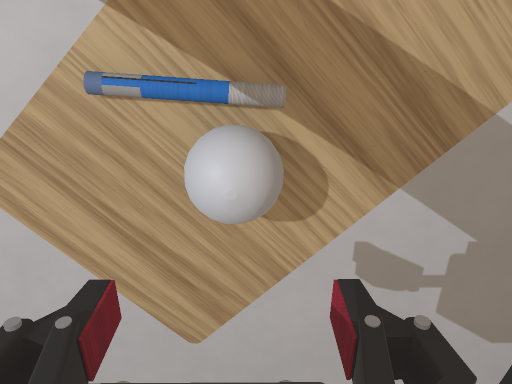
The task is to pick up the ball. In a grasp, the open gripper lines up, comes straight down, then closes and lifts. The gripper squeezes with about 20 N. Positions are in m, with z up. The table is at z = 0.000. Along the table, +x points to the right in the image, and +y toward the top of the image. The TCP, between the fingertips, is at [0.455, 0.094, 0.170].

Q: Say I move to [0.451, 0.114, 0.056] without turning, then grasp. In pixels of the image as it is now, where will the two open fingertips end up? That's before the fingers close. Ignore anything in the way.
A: [167, 152] and [292, 152]

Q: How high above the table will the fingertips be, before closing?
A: 0.056 m

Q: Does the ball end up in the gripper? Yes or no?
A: No

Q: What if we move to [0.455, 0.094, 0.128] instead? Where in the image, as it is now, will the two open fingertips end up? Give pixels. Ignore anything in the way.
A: [148, 239] and [314, 239]

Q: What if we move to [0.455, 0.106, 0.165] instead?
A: [118, 263] and [331, 263]
